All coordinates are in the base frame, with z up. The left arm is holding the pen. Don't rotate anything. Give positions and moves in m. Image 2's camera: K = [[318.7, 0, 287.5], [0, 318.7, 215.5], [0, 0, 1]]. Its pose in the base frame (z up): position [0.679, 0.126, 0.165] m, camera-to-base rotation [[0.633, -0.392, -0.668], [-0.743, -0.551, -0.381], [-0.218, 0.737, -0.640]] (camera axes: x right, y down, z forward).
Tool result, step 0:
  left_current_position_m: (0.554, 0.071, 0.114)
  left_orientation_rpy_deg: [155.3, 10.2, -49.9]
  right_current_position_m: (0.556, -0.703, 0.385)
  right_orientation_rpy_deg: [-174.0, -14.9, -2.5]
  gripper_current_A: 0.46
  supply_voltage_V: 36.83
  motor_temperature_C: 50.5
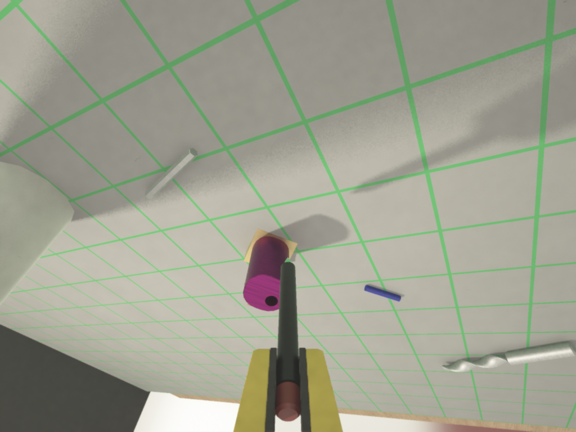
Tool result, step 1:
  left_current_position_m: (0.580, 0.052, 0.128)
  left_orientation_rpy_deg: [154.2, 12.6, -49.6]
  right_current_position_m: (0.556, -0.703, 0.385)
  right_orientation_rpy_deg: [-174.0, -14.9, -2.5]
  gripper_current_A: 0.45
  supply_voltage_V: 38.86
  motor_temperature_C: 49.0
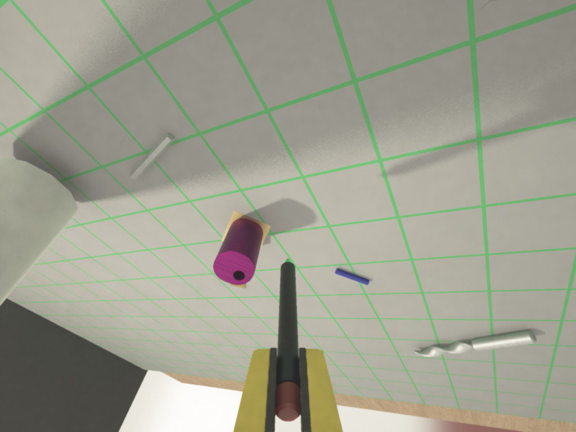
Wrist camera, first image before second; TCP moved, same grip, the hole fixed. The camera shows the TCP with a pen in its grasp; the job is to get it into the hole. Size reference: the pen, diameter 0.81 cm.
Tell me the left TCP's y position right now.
0.052
